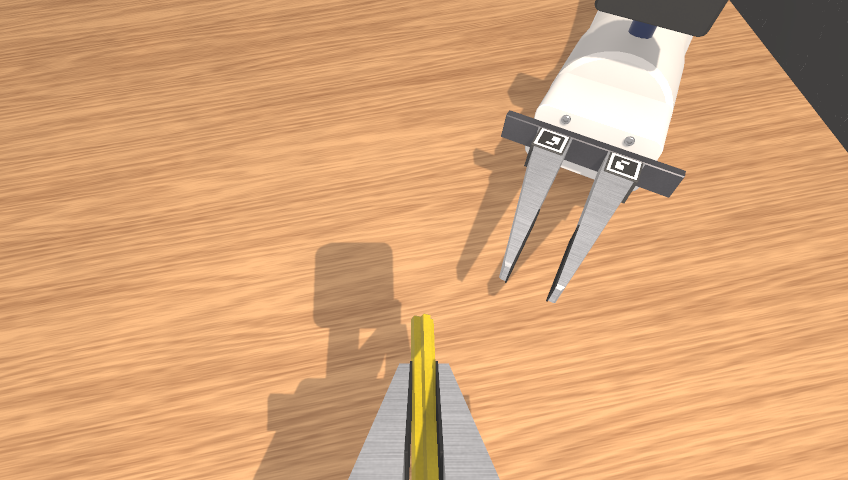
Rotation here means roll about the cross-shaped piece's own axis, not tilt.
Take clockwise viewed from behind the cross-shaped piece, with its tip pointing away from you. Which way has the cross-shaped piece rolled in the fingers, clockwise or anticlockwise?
Clockwise

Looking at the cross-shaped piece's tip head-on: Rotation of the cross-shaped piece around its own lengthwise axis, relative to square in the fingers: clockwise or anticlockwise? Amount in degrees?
Anticlockwise, 25°
